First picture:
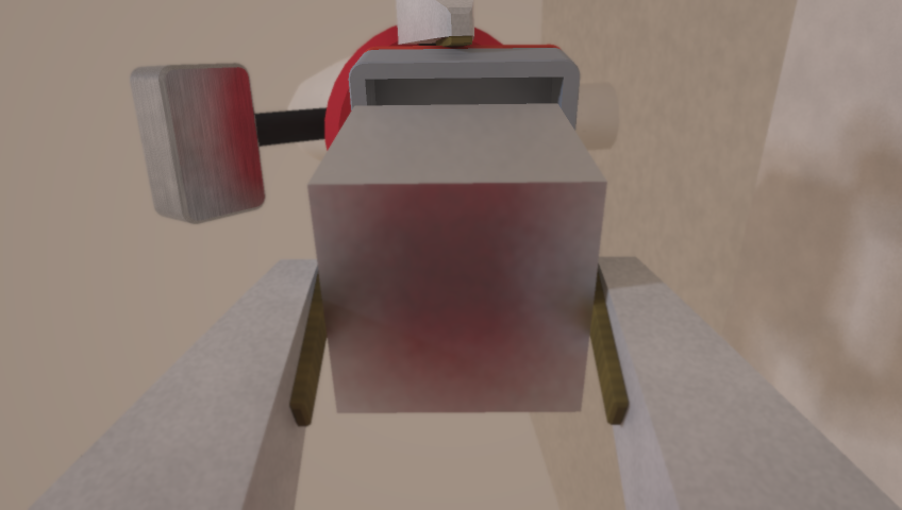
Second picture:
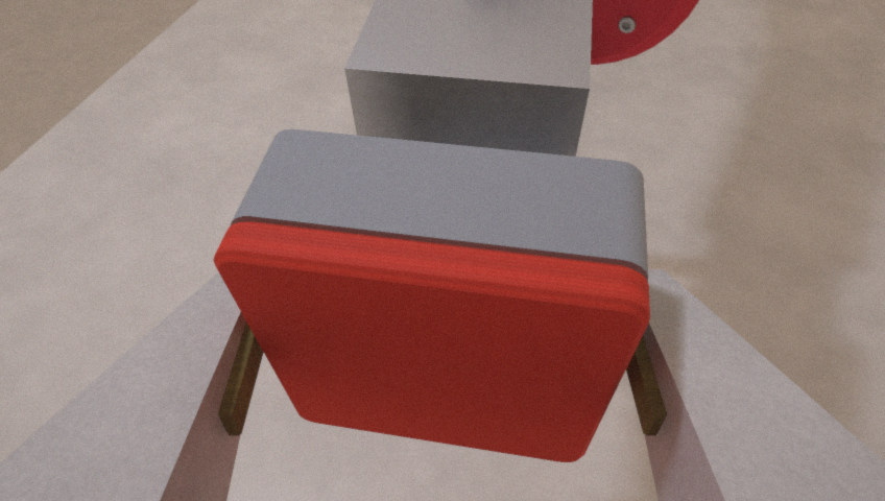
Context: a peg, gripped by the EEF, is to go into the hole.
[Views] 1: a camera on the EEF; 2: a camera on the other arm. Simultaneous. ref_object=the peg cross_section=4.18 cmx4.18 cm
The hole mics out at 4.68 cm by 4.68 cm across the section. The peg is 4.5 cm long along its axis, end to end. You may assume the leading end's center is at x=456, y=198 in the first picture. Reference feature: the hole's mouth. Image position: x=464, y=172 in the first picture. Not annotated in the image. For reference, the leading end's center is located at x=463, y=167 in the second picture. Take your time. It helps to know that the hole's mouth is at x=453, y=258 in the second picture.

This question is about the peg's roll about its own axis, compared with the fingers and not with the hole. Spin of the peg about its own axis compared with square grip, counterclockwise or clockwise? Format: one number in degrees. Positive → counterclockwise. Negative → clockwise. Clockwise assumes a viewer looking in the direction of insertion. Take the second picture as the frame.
0

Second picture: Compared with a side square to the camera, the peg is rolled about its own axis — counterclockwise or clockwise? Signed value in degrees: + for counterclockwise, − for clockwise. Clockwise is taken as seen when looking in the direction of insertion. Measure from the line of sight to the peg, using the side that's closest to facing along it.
-8

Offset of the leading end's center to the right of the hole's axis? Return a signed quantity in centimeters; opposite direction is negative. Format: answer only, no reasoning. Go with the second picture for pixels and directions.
-0.15

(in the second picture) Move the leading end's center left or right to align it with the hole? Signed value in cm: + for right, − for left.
0.15

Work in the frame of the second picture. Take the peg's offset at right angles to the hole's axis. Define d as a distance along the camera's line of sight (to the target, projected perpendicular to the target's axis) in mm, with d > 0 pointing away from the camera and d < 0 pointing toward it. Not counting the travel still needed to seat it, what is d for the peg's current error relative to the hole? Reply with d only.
-1.8

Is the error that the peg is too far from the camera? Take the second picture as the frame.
No
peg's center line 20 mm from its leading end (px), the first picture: x=457, y=238
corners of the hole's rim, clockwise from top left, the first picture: x=365, y=79, x=563, y=76, x=550, y=253, x=378, y=254
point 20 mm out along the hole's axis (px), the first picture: x=465, y=202
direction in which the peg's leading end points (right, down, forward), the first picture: [0.00, -0.46, 0.89]
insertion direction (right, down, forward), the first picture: [0.01, -0.46, 0.89]
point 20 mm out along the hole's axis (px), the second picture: x=469, y=178
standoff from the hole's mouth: 2.09 cm
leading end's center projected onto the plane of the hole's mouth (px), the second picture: x=446, y=250
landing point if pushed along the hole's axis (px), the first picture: x=456, y=167

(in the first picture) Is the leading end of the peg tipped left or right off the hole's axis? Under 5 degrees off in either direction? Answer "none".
none

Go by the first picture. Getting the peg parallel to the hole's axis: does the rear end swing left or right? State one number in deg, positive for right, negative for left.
0

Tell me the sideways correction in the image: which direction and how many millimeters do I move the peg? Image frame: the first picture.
Right, 1.9 mm

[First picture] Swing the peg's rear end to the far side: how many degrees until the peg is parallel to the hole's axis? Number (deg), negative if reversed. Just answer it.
0
